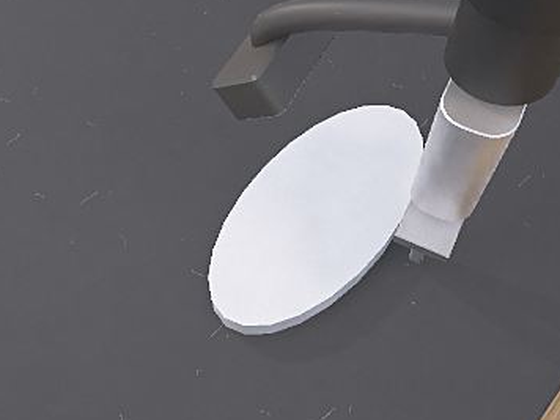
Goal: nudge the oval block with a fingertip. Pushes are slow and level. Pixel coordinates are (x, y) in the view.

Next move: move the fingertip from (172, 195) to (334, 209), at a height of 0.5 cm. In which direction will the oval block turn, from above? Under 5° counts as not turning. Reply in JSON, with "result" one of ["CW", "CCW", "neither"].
{"result": "neither"}

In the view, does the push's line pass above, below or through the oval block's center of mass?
Through it

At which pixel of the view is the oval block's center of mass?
(321, 209)

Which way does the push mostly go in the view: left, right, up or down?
right
